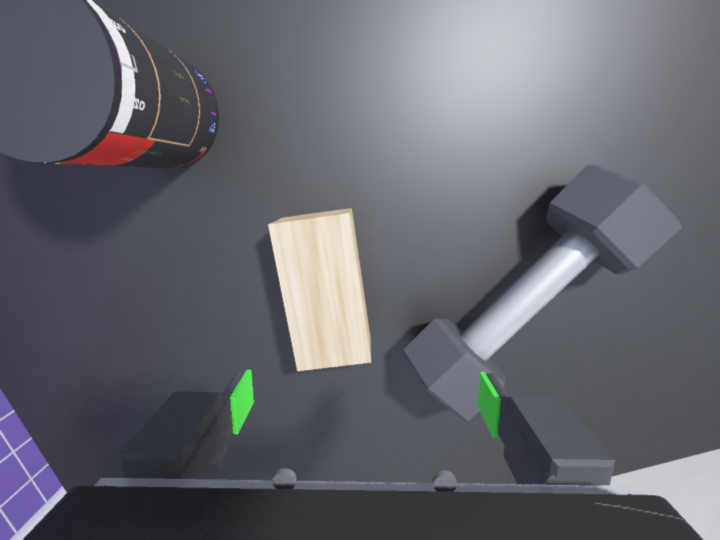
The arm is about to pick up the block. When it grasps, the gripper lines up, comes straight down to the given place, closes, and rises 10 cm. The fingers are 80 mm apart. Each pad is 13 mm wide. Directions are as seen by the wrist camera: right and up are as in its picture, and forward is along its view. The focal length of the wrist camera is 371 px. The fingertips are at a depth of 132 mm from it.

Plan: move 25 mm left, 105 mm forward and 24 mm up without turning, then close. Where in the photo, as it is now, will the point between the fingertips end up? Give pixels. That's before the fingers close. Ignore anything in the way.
(323, 297)

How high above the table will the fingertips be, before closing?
48 mm

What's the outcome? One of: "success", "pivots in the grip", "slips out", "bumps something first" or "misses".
misses

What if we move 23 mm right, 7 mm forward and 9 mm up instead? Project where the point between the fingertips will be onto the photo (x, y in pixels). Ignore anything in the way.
(427, 358)

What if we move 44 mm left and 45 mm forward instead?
(271, 357)

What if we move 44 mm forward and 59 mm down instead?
(363, 484)

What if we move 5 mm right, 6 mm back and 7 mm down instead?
(379, 413)

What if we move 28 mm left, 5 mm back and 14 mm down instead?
(282, 435)

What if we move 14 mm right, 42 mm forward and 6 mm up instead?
(392, 345)

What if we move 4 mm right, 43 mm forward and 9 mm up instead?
(372, 338)

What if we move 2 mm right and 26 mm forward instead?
(369, 368)
